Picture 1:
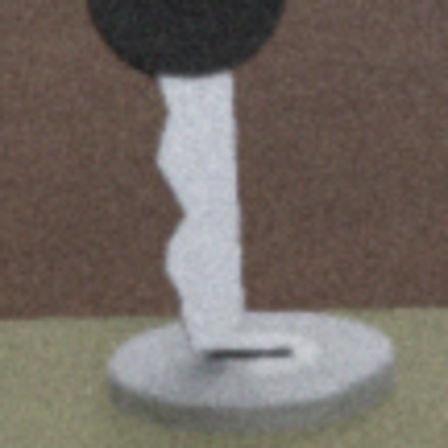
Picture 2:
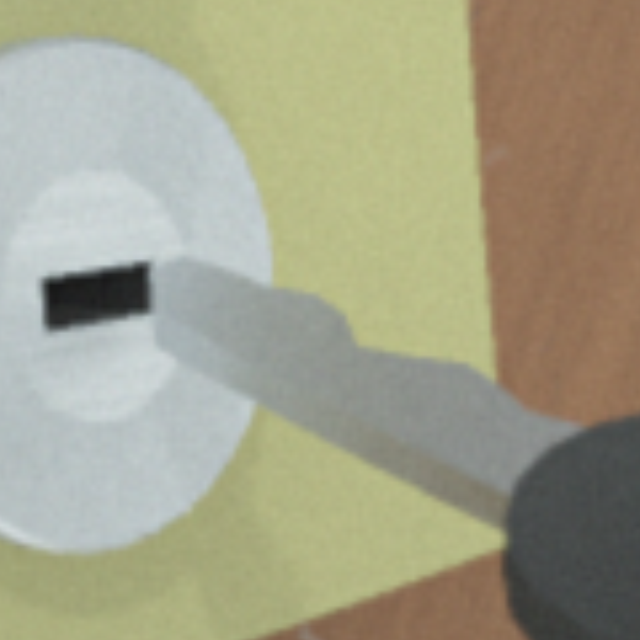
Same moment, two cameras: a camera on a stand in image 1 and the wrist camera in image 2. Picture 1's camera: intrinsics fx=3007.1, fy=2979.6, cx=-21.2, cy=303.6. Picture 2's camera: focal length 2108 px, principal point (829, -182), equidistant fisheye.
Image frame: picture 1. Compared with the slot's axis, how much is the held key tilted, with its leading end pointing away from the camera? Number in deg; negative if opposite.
-20
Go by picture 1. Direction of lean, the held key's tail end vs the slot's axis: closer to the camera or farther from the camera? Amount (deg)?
20° farther
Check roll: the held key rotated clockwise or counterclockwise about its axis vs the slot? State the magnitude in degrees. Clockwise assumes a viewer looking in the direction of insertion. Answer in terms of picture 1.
15° counterclockwise
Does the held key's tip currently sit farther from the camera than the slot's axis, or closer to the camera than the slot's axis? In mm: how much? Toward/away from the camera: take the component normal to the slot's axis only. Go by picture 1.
0.2 mm farther
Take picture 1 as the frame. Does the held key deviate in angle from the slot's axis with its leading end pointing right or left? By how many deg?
1° left
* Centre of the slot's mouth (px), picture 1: (250, 354)
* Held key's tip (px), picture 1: (204, 350)
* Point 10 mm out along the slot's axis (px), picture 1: (244, 257)
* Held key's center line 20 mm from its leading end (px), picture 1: (194, 148)
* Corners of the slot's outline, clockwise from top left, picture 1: (210, 350), (293, 348), (291, 358), (207, 360)
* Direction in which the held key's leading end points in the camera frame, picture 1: [0.05, 1.00, -0.04]
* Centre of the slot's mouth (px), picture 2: (98, 295)
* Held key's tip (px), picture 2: (166, 281)
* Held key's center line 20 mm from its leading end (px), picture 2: (442, 424)
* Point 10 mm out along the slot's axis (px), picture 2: (227, 304)
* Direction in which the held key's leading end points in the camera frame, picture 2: [-0.86, -0.23, 0.46]
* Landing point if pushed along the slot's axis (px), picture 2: (158, 281)
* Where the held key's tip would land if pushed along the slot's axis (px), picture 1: (204, 356)
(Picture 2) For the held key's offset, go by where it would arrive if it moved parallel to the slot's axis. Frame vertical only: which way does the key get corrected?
Toward the bottom
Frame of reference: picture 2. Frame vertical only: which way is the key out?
Toward the top
